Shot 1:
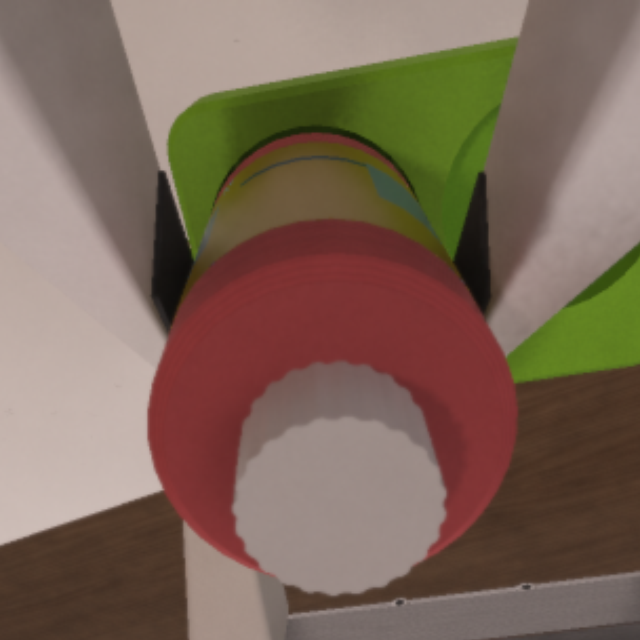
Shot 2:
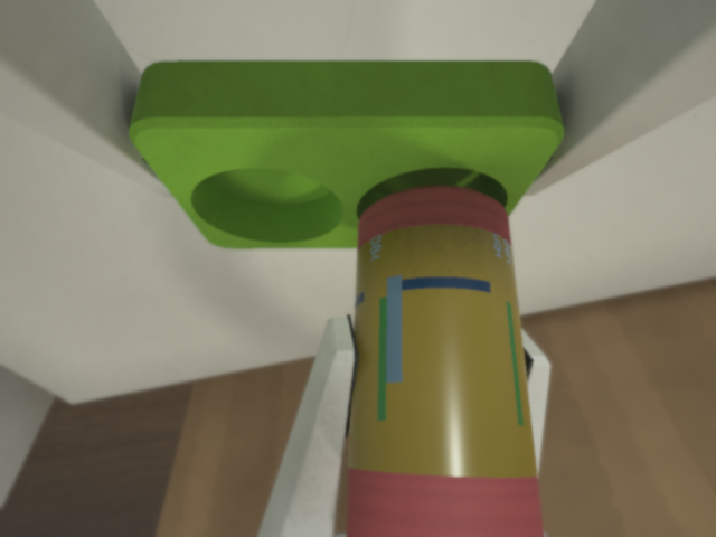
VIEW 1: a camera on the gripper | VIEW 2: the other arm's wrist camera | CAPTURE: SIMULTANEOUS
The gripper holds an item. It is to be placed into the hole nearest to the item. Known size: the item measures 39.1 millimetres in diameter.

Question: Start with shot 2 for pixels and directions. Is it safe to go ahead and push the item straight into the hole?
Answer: Not yet. Swing the item's rear end 2° right, pivoting on its leading end. Then guide it straight in.

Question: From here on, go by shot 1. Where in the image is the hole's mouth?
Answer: [316, 243]

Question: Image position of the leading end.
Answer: [316, 247]

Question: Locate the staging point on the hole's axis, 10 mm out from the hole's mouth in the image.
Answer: [315, 258]

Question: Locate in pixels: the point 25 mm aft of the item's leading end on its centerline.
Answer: [320, 291]

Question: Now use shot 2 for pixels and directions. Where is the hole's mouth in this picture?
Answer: [430, 210]

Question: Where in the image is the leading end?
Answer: [431, 221]

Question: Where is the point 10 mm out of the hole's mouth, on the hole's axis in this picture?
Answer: [432, 244]

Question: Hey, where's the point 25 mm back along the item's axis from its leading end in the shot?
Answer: [434, 311]

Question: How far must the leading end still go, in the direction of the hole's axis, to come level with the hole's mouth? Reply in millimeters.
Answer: 3.2 mm

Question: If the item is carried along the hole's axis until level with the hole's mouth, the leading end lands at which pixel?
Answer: [430, 210]

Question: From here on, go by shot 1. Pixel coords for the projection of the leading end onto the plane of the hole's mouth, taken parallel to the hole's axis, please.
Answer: [316, 243]
